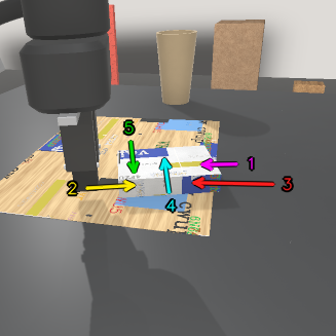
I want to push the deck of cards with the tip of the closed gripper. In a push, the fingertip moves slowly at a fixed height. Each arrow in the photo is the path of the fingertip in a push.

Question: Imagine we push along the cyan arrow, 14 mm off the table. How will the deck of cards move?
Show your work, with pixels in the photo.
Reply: The push goes from [169, 192] to [164, 159].
In the photo, it goes mostly up.
The center of mass is at [165, 169].
The push's line passes through the center of mass.
Pushing up, through the center of mass, slides it with almost no turn.
Answer: It slides along with almost no turn.
